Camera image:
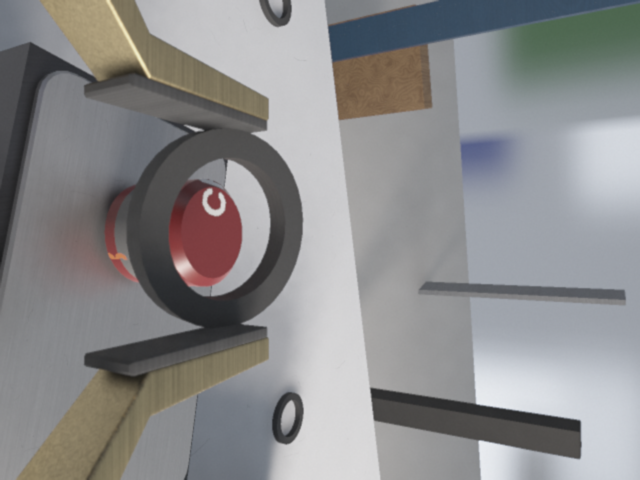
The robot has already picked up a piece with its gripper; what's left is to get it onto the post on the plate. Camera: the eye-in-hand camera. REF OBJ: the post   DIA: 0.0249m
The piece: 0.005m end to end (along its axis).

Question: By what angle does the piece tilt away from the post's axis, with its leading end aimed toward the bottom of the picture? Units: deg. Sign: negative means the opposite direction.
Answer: -6
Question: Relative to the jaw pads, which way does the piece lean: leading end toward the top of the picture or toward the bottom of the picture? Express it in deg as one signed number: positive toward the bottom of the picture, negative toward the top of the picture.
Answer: -6
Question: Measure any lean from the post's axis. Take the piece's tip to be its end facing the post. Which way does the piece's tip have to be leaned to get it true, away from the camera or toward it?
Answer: Toward
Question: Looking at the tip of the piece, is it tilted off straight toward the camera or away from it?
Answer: Away
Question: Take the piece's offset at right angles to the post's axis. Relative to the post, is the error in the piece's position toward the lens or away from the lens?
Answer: Toward the lens
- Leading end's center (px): [217, 227]
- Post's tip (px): [214, 232]
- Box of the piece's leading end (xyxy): [126, 129, 287, 322]
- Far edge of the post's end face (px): [242, 232]
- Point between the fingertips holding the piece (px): [246, 229]
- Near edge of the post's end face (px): [181, 233]
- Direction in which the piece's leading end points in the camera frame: [-0.73, -0.10, 0.68]
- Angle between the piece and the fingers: 77°
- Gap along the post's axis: 15.4 mm
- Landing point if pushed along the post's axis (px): [158, 228]
